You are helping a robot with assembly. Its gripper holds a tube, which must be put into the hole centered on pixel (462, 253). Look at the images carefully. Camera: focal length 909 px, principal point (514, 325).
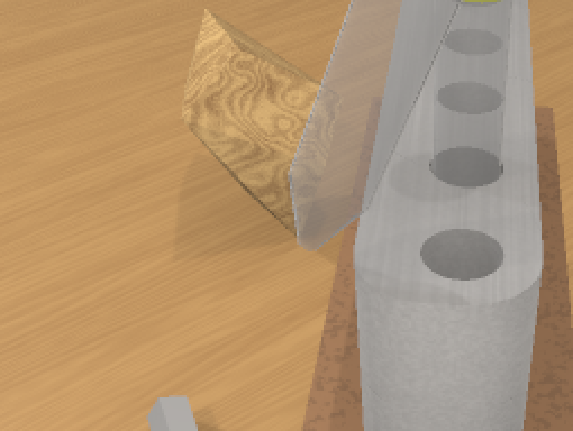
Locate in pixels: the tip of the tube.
(308, 244)

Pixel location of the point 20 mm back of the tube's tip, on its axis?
(355, 126)

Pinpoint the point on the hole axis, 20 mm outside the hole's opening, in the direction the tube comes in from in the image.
(467, 135)

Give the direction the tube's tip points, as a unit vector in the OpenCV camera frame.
[-0.43, 0.69, 0.59]

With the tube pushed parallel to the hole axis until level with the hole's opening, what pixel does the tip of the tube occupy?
(311, 273)

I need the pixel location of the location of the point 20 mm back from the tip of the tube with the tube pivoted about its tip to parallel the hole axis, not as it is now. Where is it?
(295, 114)

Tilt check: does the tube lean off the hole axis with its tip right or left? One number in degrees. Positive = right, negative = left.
-21

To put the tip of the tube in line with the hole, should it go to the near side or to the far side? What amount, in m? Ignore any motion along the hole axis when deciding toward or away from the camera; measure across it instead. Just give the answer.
0.0040 m to the far side

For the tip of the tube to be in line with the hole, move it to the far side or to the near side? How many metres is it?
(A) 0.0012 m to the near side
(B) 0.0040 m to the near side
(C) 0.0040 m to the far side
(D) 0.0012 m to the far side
C

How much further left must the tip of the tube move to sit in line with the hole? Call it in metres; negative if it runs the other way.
-0.0218
